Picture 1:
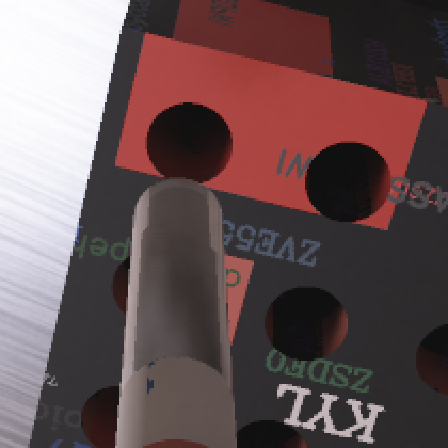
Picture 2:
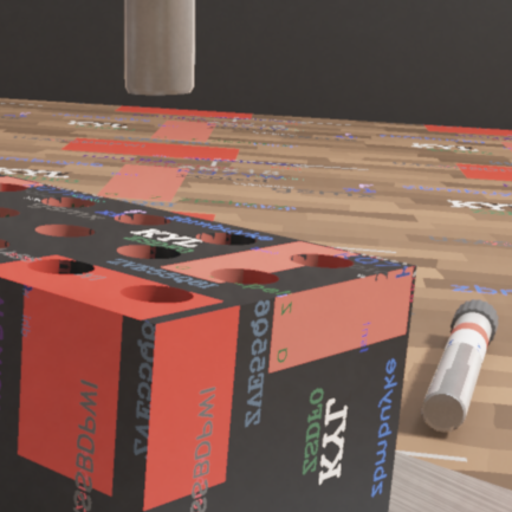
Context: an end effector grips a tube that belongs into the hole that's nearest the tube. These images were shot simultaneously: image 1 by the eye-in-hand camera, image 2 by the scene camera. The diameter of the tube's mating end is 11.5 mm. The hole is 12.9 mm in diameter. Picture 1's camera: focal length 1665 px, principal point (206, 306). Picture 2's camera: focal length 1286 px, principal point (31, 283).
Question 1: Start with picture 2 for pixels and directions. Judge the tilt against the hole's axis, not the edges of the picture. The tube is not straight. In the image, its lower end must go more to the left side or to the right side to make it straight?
left
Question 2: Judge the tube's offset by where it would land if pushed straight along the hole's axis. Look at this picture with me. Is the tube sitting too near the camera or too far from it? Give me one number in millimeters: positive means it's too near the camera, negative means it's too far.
+2.3 mm
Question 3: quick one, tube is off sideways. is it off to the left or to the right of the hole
to the left
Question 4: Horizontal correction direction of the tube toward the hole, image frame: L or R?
R
